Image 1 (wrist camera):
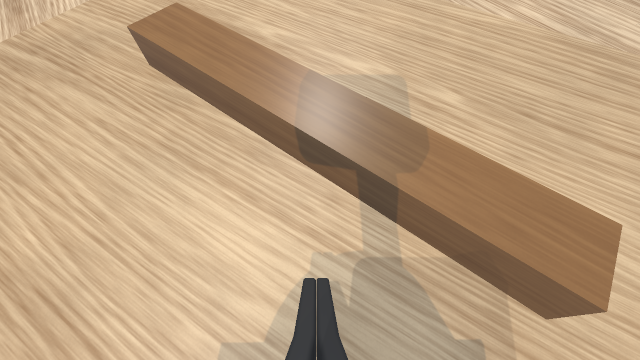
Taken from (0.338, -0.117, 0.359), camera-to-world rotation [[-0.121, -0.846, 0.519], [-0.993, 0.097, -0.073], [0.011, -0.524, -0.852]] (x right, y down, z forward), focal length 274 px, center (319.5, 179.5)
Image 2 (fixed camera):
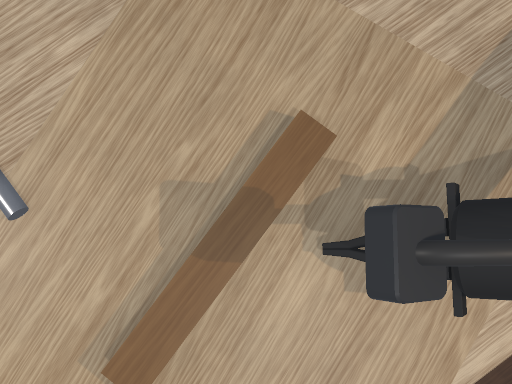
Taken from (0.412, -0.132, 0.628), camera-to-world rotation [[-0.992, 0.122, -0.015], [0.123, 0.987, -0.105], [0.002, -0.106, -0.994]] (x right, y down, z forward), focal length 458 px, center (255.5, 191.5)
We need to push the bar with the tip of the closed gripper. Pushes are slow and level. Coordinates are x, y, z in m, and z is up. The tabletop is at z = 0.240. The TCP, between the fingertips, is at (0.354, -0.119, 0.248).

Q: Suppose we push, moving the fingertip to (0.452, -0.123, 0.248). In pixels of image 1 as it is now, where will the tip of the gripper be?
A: (304, 109)

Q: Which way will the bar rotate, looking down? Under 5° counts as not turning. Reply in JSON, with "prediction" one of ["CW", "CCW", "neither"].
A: {"prediction": "neither"}
